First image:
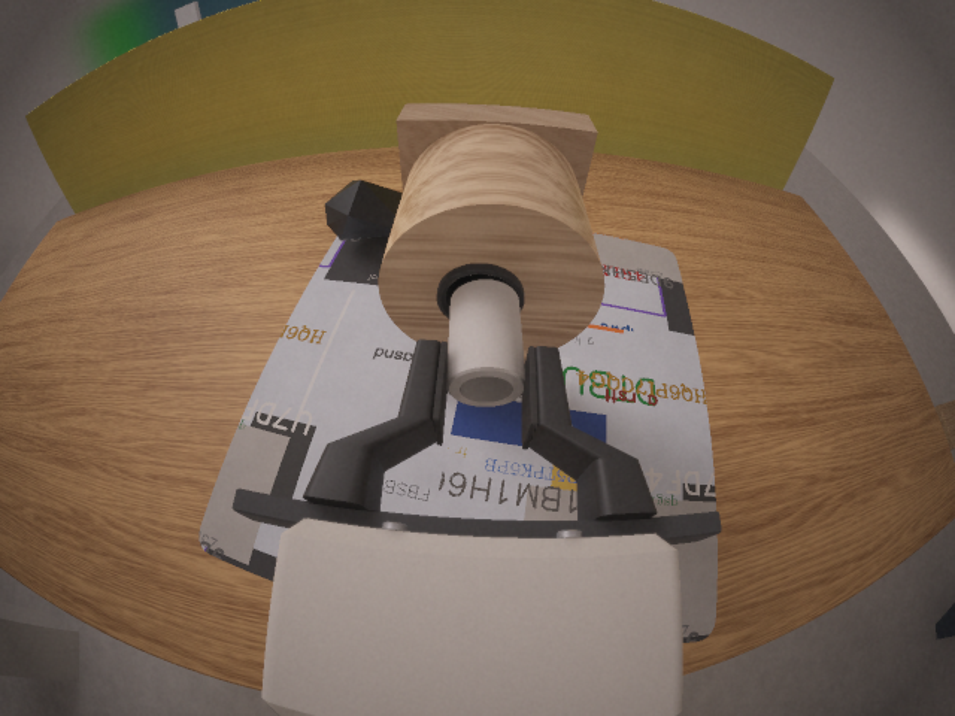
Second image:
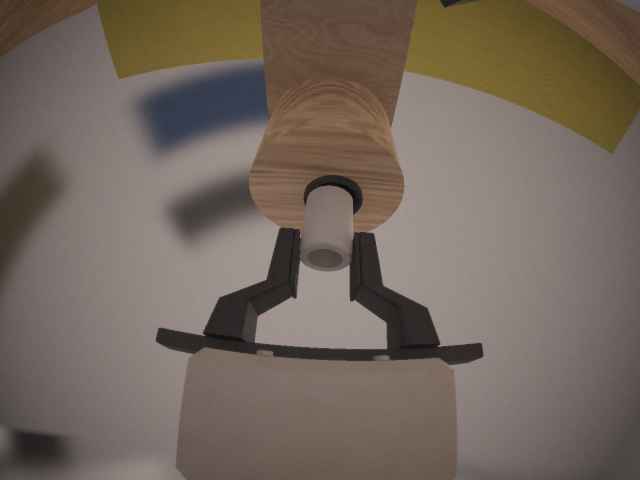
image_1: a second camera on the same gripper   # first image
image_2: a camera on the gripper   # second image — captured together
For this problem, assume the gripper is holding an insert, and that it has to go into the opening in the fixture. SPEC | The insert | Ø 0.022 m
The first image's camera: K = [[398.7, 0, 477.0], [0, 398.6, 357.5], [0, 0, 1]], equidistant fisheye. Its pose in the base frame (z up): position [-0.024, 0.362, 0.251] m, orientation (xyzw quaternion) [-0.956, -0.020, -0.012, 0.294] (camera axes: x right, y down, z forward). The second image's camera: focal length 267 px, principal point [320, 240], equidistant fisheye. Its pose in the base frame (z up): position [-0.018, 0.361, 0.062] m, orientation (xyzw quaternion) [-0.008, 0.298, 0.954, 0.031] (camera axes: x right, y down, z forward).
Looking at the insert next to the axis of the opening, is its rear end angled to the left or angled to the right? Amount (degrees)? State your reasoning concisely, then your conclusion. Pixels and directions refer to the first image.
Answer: Leading end at [484, 303]
30 mm back along its center line: [486, 385]
If it were straight, that would be at [482, 384]
The difference has a component of 3.9 px to the right
At about 3.6 px/mm, that's 3.9 / 3.6 = 1.1 mm
Its rear end leans asin(1.1 / 30) = 2° that way, so its leading end points to the left
Answer: 2 degrees right

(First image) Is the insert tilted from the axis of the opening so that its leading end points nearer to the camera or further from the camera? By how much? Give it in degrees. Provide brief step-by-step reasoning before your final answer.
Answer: If it were straight, the insert would be seen about 48° from end-on
It's seen about 49° from end-on
Its rear end leans 49 - 48 = 1° further from the camera, so its leading end points nearer to the camera
Answer: 1 degree nearer
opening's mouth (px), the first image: [480, 302]
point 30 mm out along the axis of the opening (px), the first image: [477, 382]
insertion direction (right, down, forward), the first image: [0.03, -0.83, 0.56]
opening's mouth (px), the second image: [333, 201]
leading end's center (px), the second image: [330, 202]
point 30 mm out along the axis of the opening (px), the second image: [331, 255]
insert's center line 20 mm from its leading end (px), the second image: [327, 236]
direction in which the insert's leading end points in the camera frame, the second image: [0.09, -0.81, 0.58]
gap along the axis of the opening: 0.6 mm
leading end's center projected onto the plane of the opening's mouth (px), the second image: [330, 201]
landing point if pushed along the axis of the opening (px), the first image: [484, 302]
